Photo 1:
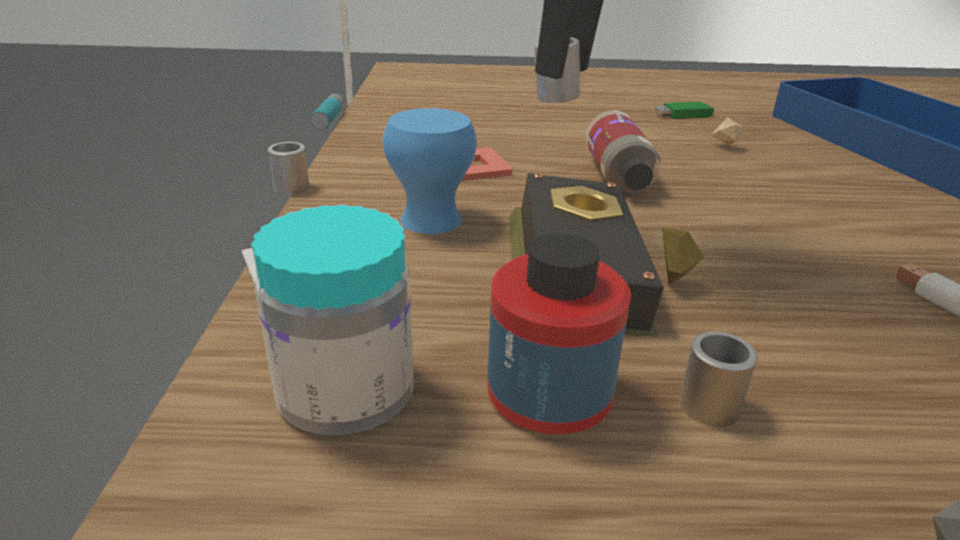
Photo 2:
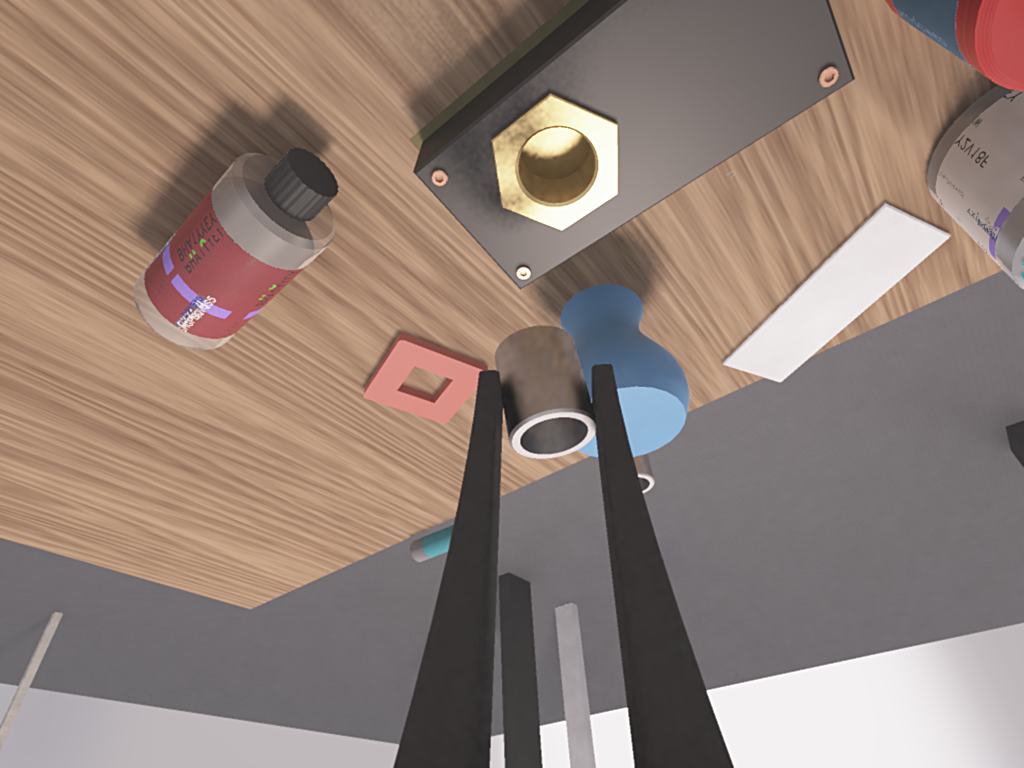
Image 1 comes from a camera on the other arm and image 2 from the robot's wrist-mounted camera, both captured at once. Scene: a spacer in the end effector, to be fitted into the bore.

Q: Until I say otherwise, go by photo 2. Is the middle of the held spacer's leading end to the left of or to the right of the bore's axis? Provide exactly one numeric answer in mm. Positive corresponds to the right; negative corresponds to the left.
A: -8.4
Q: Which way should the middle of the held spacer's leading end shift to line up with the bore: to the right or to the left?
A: Right
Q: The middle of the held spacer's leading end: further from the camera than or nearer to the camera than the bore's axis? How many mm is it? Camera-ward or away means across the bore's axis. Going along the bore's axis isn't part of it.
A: 29.6 mm further
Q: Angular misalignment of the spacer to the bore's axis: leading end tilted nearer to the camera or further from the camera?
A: Nearer
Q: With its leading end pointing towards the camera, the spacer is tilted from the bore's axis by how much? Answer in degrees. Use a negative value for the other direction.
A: 10
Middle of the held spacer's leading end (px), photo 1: (558, 96)
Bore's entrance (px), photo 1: (586, 200)
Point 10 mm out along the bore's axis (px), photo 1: (590, 182)
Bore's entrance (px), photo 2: (556, 168)
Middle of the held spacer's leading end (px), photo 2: (534, 353)
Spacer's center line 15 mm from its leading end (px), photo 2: (545, 399)
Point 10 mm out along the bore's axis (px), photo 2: (558, 184)
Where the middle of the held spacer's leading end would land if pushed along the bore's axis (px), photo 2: (533, 261)
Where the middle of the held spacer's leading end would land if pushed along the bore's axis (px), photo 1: (543, 178)
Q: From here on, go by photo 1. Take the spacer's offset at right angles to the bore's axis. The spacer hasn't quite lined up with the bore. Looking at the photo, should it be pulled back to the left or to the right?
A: It should be pulled back to the right.
